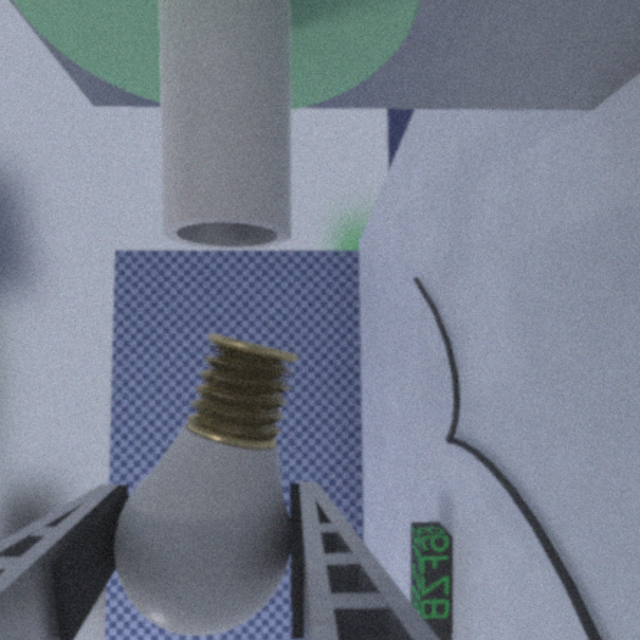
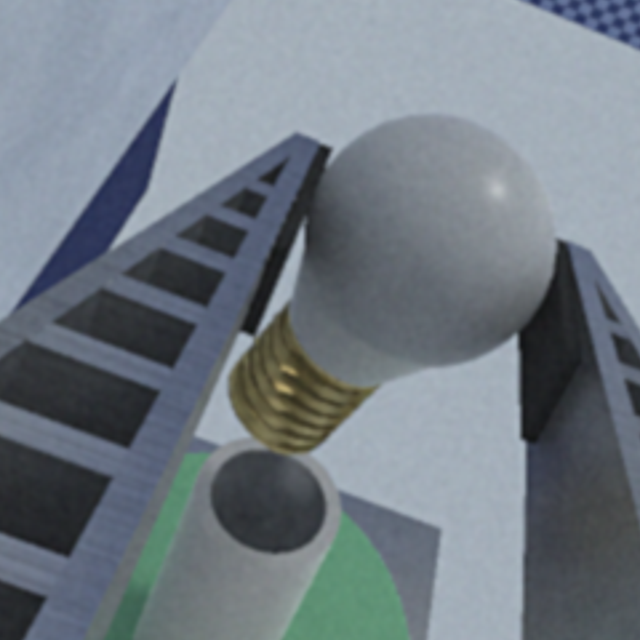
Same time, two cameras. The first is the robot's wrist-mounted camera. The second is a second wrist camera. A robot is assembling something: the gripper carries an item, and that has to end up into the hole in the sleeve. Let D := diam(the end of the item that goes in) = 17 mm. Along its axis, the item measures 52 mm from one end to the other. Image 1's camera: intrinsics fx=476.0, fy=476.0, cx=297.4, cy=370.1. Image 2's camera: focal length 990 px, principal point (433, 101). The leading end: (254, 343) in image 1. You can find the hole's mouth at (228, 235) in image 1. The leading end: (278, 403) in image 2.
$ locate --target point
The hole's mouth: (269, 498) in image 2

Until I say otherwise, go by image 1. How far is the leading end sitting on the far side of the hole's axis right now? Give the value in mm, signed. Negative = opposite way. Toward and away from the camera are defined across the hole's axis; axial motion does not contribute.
-1
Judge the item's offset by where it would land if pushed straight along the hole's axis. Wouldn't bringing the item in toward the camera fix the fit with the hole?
No
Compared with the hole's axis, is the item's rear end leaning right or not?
No
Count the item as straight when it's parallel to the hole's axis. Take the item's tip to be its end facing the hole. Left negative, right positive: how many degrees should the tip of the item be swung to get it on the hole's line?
-14°
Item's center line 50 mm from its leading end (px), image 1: (188, 609)
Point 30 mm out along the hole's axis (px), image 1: (229, 404)
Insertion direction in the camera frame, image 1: [0.00, -1.00, -0.05]
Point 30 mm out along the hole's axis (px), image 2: (333, 359)
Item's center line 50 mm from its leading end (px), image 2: (497, 165)
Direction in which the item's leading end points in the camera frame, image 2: [-0.58, 0.69, 0.42]
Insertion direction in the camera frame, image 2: [-0.37, 0.81, 0.46]
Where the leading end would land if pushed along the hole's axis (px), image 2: (240, 489)
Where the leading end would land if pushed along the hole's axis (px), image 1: (253, 235)
